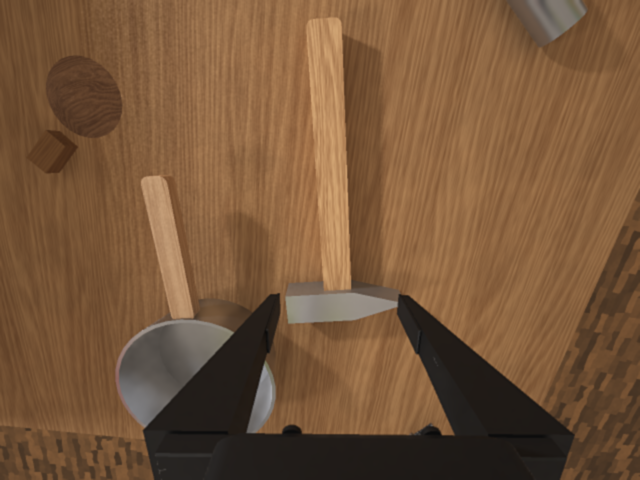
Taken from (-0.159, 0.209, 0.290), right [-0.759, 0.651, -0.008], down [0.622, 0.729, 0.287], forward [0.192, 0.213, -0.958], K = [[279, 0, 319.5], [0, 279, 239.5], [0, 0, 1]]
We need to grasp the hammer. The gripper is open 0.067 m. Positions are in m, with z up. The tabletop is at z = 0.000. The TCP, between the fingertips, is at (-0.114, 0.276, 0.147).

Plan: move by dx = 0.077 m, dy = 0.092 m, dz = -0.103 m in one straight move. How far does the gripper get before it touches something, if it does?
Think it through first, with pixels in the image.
Path of the gripper's tip: (338, 303) to (332, 355)
Height above the table: 0.147 m to 0.044 m
Nothing is in the way.
Answer: All the way
